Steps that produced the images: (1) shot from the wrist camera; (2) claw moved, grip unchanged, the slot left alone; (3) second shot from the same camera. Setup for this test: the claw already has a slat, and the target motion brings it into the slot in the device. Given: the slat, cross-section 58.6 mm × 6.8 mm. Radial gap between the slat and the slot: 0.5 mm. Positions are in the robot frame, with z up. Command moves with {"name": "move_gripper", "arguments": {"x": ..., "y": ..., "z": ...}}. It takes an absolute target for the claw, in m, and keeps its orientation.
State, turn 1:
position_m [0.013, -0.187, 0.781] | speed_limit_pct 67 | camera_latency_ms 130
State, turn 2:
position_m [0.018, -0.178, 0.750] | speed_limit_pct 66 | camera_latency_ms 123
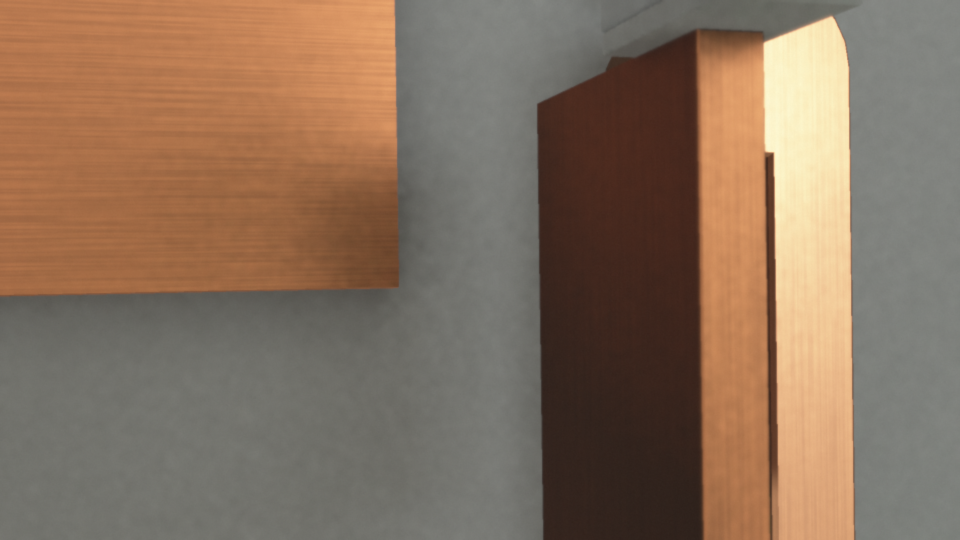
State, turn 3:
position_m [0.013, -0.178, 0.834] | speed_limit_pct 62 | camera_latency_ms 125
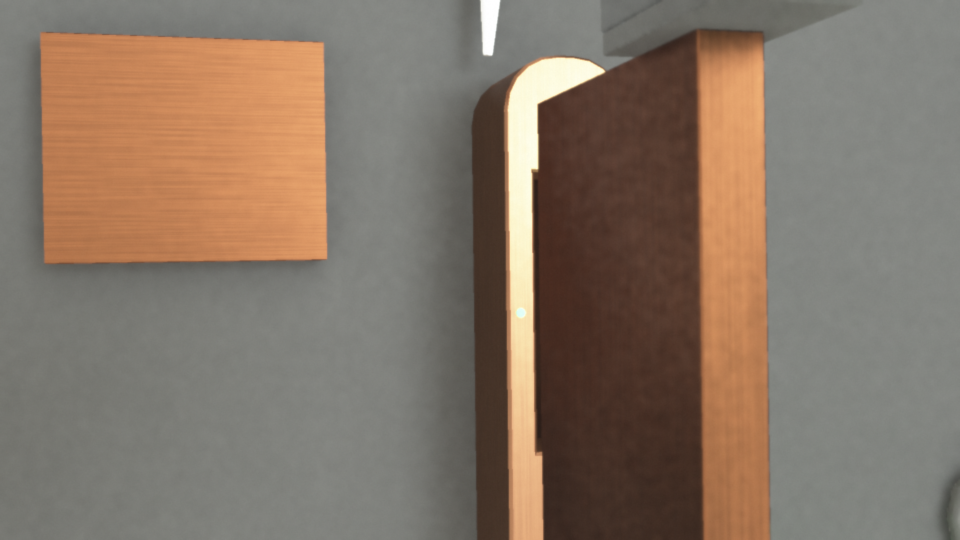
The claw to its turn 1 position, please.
{"name": "move_gripper", "arguments": {"x": 0.013, "y": -0.187, "z": 0.781}}
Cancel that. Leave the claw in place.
{"name": "move_gripper", "arguments": {"x": 0.013, "y": -0.178, "z": 0.834}}
